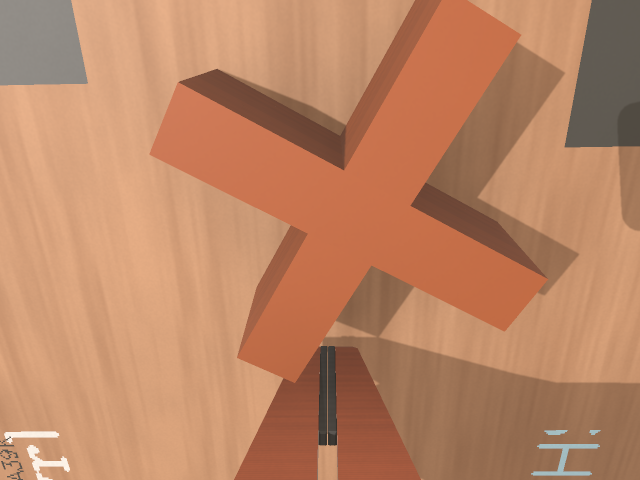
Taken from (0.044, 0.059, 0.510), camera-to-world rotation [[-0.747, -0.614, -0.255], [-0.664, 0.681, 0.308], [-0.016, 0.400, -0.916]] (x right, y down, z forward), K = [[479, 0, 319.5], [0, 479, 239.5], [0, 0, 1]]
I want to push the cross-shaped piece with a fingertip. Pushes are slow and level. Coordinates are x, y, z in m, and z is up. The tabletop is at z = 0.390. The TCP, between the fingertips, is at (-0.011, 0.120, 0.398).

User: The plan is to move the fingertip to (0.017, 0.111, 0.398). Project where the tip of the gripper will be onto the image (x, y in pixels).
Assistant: (270, 270)

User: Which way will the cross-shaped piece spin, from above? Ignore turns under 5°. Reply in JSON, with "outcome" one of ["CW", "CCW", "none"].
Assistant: {"outcome": "CW"}

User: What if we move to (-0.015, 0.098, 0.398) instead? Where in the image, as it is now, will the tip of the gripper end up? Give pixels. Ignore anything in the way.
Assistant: (392, 307)

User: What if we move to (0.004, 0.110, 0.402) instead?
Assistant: (311, 304)
